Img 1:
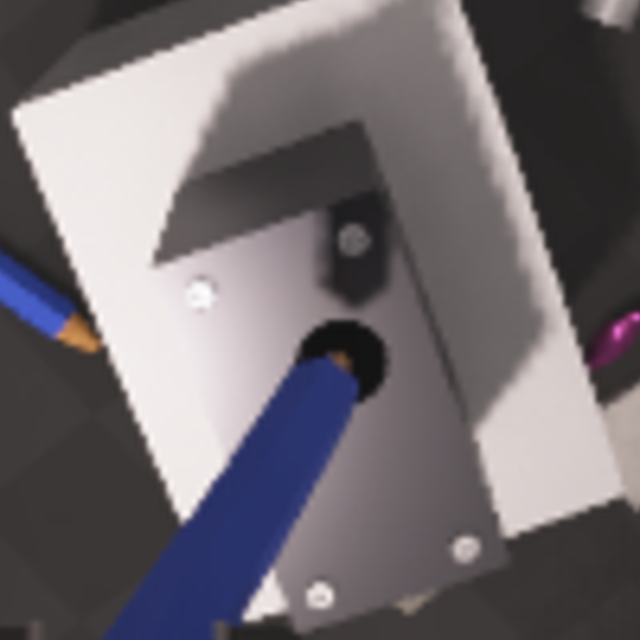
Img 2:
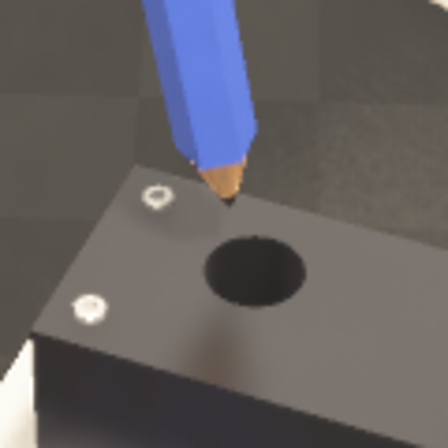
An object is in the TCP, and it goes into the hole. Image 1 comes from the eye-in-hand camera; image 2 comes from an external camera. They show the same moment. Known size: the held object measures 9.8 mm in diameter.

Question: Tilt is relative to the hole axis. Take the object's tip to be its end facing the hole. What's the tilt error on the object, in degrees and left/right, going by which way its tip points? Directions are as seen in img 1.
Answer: 13° right
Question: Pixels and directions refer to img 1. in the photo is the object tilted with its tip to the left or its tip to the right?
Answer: right
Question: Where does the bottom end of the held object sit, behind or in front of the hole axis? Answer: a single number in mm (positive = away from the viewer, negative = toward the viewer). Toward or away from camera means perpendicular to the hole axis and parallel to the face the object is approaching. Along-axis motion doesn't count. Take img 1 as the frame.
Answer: -4.2
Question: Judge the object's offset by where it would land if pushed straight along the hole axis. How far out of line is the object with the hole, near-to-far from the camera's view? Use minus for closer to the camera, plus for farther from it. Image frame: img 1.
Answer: -4.2 mm
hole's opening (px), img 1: (341, 363)
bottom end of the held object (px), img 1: (342, 356)
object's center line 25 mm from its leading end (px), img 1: (298, 430)
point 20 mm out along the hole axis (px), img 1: (345, 418)
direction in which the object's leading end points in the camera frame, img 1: [0.33, -0.16, 0.93]
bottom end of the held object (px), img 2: (229, 203)
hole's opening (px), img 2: (254, 271)
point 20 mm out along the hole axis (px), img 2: (258, 150)
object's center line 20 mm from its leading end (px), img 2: (208, 101)
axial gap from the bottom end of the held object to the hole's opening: 8.9 mm
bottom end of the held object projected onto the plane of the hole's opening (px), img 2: (228, 255)
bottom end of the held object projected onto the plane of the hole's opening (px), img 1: (341, 334)
